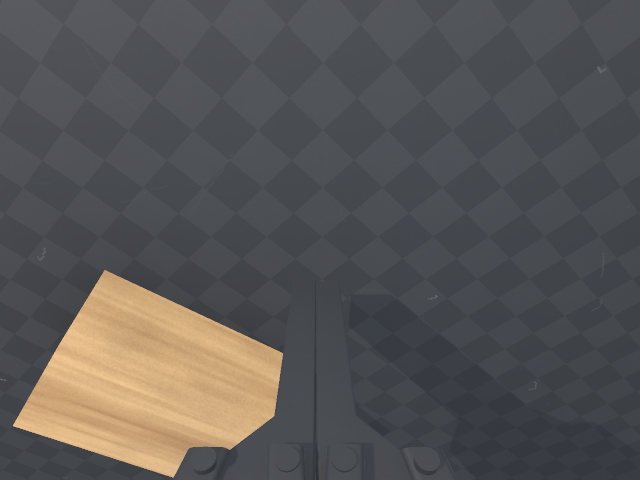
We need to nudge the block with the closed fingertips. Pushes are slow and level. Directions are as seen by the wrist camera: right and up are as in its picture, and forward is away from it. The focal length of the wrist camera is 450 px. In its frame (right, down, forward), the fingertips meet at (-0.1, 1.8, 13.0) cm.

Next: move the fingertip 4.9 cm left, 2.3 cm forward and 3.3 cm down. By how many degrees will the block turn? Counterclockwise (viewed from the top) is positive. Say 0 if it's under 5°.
0
